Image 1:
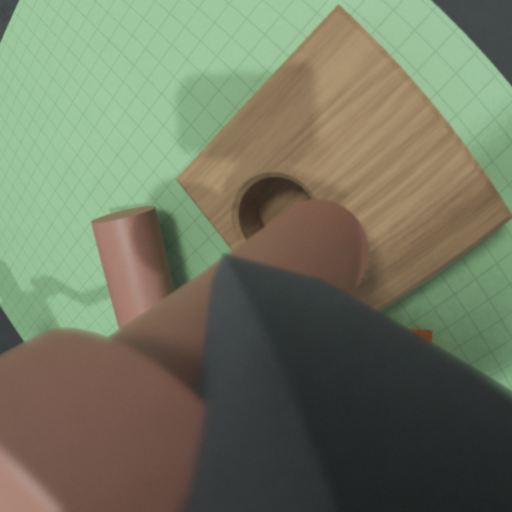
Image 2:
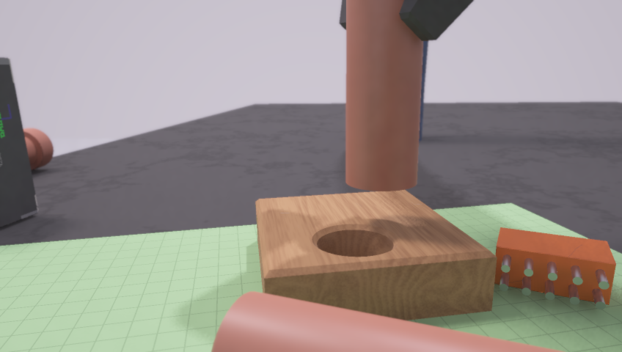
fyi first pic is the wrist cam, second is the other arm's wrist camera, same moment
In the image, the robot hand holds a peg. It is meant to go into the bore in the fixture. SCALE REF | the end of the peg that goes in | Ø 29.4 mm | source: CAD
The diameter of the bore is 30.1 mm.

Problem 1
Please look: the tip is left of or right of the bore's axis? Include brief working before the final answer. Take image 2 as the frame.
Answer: Tip at x=381, y=181, bore at x=354, y=238
Gap along the axis ≈ 18.6 mm
Pushed straight in, it lands at x=380, y=223
Its miss has a component of 24.8 px right
Scale that way ≈ 2.45 px/mm
Offset = 24.8 / 2.45 = 10.1 mm
=> right

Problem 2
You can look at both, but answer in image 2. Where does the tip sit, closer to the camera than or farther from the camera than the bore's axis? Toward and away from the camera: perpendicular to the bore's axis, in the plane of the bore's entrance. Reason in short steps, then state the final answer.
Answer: Image 2: tip at x=381, y=181, bore at x=354, y=238
Image 1: tip at x=319, y=249, bore at x=275, y=221
Let g be the gap along the axis, d the offset away from image 2's camera, and s the offset to the right in image 2
s ≈ 10.1 mm
In image 2 it looks 23.9 mm out along the axis: 0.93 g + 0.37 d - 0.01 s = 23.9
In image 1 it looks -5.6 mm out along the axis: 0.43 g - 0.88 d + 0.22 s = -5.6
Solving: g = 18.6 mm, d = 18.0 mm
=> farther

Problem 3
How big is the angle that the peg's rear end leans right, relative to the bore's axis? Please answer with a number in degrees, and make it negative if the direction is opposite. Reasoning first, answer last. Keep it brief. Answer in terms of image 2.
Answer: Tip at x=381, y=181
50 mm back along its center line: x=383, y=57
If it were straight, that would be at x=383, y=57
The difference has a component of 0.0 px left
At about 2.6 px/mm, that's 0.0 / 2.6 = 0.0 mm
Its rear end leans asin(0.0 / 50) = 0° that way
=> 0
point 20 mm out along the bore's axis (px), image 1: x=252, y=238
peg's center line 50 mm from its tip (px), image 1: x=250, y=331
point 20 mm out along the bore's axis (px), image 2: x=355, y=189
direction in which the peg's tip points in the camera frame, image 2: [0.02, 0.97, 0.25]
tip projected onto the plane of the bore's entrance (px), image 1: x=333, y=231
